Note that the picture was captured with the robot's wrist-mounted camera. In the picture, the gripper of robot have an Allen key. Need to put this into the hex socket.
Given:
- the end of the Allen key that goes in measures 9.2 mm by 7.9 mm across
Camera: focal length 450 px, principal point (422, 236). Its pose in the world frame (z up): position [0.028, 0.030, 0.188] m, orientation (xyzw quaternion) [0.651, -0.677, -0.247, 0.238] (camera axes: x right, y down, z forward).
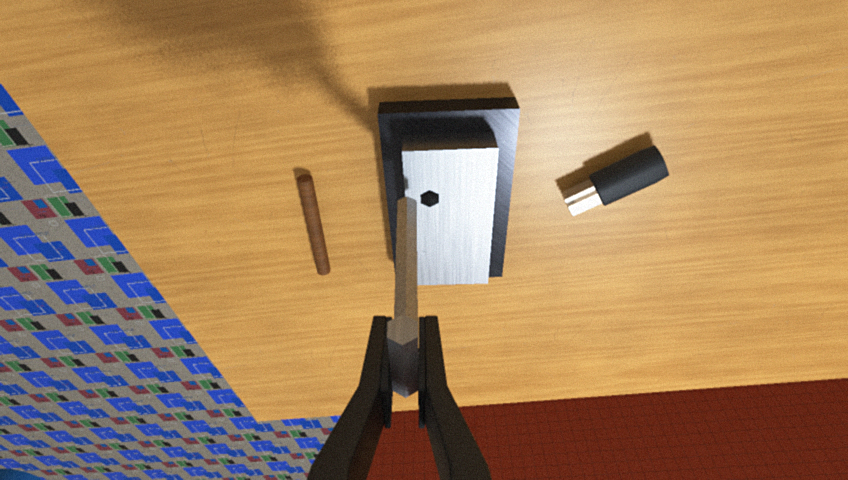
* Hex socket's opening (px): (429, 198)
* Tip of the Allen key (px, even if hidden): (407, 203)
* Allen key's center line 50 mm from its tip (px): (406, 302)
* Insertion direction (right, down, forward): [0.00, -0.64, 0.77]
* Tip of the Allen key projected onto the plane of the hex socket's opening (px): (407, 192)
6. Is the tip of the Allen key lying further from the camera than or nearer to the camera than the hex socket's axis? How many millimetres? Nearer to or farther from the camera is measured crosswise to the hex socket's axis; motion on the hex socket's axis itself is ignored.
Nearer, 3.2 mm
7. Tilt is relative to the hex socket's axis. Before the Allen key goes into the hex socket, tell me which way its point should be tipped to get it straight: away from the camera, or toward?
Away
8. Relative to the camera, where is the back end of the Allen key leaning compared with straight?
Away from the camera
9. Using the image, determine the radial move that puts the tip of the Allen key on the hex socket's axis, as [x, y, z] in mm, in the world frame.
[-3.7, -9.4, 0.0]
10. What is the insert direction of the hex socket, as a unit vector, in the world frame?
[0.00, 0.00, -1.00]
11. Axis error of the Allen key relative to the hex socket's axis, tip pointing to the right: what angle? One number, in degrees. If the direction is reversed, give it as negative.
-1
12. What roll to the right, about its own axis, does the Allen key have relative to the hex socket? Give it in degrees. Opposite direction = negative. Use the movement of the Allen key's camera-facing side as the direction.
2
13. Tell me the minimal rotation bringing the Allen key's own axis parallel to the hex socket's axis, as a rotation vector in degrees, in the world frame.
[-1, 7, 0]
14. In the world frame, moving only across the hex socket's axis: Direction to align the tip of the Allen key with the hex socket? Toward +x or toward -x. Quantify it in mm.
-x, 3.7 mm
